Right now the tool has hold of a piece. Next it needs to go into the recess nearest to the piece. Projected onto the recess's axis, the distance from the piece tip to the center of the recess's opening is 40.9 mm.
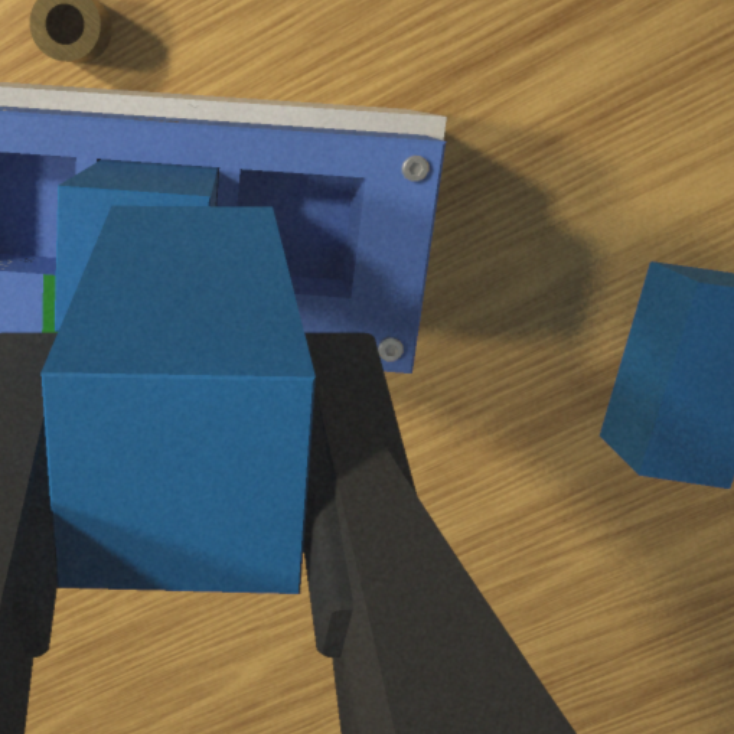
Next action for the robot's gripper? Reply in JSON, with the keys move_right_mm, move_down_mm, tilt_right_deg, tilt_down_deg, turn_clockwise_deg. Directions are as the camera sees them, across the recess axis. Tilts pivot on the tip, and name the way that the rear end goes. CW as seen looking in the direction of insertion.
{"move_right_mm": 18.9, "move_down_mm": 0.5, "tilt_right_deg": -2, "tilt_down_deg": -7, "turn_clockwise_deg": 3}
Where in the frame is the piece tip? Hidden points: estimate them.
[191, 280]
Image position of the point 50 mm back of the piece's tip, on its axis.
[178, 471]
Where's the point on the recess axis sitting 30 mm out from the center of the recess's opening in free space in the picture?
[309, 269]
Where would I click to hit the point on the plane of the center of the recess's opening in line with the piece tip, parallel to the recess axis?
[203, 231]
